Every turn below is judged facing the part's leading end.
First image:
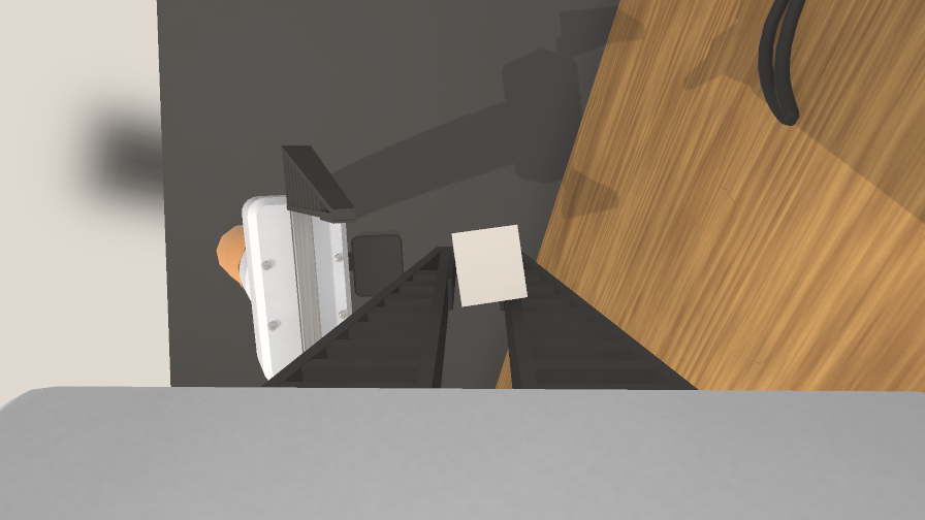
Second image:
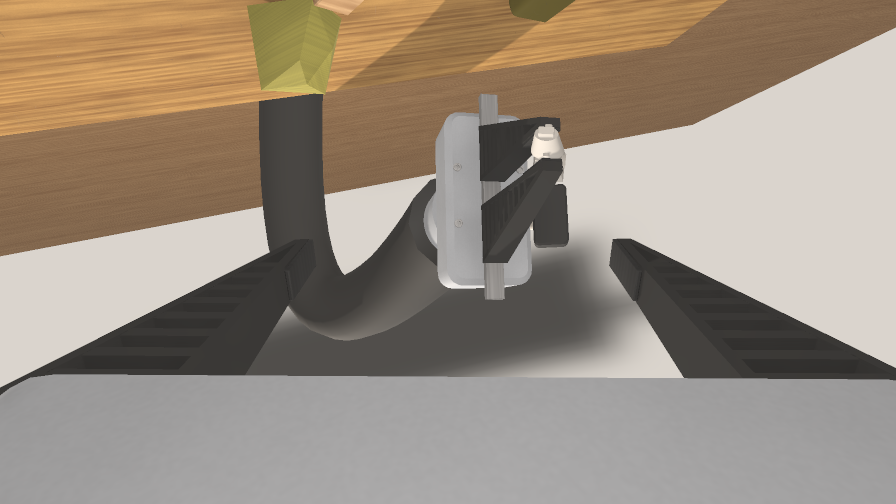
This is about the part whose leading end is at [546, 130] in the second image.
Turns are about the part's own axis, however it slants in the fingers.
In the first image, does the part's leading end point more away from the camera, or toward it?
Away
